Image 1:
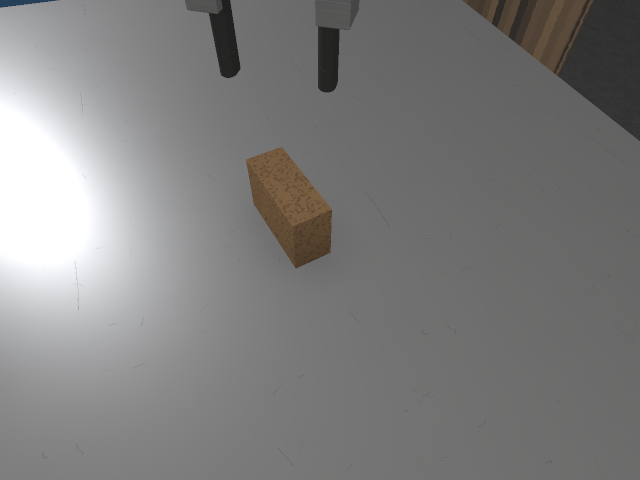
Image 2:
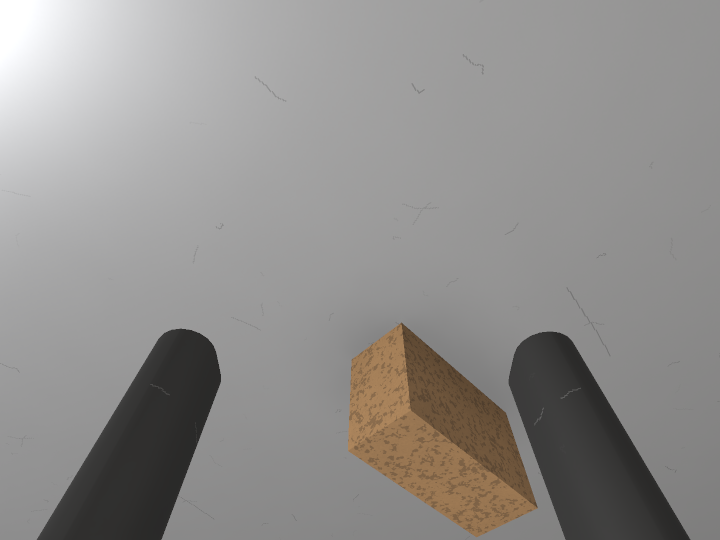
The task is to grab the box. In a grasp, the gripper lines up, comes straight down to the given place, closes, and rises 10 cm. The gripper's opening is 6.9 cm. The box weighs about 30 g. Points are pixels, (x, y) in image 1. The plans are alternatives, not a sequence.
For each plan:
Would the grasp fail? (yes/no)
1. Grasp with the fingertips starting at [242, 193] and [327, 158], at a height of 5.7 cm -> yes
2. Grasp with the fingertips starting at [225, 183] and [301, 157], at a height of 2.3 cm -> yes
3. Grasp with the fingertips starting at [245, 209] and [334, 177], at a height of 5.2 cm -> yes
